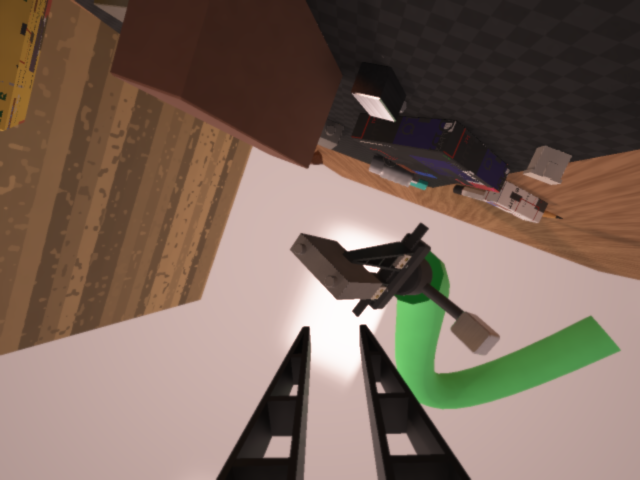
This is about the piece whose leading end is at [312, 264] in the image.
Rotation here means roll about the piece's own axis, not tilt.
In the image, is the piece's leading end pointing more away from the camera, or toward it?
toward

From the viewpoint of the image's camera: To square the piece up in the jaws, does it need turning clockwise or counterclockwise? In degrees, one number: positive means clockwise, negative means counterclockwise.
0
